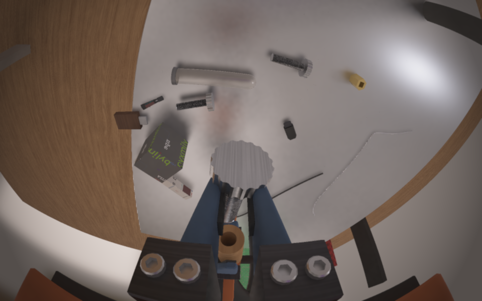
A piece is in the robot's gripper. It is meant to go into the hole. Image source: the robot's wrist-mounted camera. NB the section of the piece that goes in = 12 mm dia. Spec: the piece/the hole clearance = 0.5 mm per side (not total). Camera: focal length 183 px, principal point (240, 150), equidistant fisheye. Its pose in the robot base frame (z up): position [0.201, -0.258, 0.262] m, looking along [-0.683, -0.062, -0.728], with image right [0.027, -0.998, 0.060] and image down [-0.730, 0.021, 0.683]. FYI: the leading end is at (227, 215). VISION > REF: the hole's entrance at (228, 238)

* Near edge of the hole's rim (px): (229, 246)
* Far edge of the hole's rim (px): (227, 231)
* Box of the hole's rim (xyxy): [220, 231, 236, 246]
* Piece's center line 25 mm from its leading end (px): (232, 198)
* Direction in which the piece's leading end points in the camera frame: [-0.18, 0.69, 0.70]
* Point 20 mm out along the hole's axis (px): (227, 230)
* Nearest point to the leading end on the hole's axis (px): (227, 226)
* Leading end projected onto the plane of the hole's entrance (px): (228, 229)
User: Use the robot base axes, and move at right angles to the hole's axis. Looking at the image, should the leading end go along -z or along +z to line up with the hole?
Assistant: +z
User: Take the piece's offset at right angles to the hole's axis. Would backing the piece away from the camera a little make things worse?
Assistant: Yes
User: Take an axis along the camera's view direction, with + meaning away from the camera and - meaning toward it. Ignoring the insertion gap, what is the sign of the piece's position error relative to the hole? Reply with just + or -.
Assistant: +
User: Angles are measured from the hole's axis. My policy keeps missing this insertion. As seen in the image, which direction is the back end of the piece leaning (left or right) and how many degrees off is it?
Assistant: Right, 9 degrees
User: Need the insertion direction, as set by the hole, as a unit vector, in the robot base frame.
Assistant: [-1.00, 0.00, -0.02]
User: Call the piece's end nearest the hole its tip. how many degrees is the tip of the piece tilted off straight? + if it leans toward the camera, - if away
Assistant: -2°
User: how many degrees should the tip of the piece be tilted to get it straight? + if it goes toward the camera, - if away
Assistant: +2°
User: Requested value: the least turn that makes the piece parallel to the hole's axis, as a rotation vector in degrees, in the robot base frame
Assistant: [0, 2, 9]
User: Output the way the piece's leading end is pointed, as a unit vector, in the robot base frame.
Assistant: [-0.99, 0.15, -0.04]
